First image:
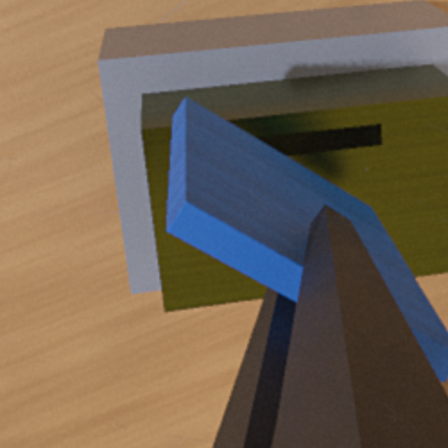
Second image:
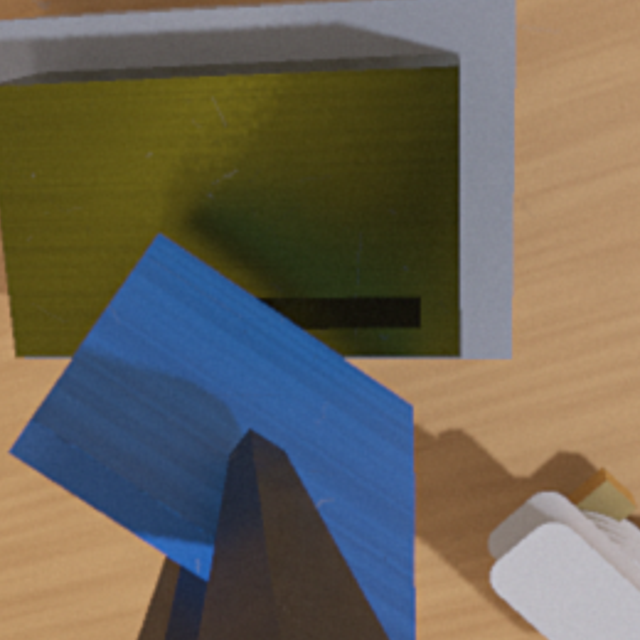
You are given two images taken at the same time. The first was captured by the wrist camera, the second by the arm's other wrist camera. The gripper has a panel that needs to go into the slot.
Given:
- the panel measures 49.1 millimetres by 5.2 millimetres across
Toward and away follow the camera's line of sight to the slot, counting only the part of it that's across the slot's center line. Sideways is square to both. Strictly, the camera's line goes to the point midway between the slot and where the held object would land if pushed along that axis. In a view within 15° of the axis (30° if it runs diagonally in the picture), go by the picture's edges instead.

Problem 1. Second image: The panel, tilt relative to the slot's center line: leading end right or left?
Left
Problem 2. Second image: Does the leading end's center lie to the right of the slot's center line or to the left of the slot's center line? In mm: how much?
2.2 mm right
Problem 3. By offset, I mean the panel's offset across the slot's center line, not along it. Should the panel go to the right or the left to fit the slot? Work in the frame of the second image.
It should go to the left.
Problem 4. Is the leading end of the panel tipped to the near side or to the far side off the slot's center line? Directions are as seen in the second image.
Near side
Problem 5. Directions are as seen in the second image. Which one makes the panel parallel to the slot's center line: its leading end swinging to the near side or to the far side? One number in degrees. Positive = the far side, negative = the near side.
3
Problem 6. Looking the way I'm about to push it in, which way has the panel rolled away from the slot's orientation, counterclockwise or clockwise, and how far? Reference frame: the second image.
Clockwise, 37°.
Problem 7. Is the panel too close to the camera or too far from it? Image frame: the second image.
Too close
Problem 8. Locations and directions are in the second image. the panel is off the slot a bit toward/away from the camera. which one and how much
toward, 1.1 mm
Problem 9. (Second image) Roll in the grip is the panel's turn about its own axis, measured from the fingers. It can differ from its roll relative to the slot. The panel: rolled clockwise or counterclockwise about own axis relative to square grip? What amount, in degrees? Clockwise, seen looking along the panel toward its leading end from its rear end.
0 deg
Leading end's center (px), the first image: (274, 162)
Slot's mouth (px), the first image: (279, 146)
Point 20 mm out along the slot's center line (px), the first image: (292, 177)
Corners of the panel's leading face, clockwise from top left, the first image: (185, 96), (370, 206), (358, 224), (172, 116)
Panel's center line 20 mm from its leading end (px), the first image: (284, 191)
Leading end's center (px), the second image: (278, 332)
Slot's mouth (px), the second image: (272, 313)
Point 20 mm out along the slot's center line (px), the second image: (254, 349)
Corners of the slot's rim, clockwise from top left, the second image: (129, 299), (421, 296), (421, 328), (132, 330)
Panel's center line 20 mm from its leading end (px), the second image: (264, 381)
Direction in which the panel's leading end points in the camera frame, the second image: [0.14, -0.36, 0.92]
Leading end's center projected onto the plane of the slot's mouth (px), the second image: (287, 314)
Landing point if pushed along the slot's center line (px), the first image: (268, 146)
